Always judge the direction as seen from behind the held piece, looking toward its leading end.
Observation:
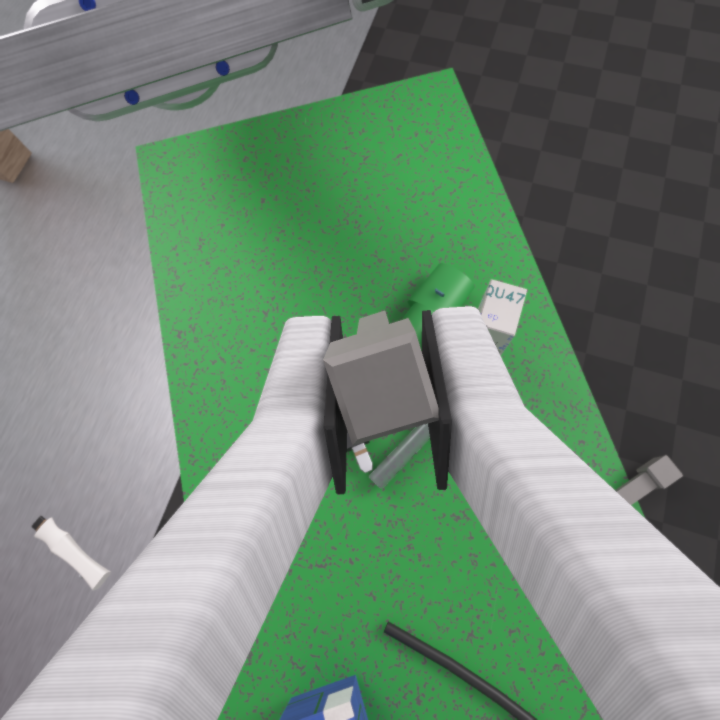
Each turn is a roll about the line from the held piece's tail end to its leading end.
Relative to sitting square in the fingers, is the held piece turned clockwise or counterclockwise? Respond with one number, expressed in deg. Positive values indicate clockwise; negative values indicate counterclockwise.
-14
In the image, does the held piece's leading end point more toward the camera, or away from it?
Away
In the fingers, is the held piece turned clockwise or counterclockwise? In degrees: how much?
14 degrees counterclockwise
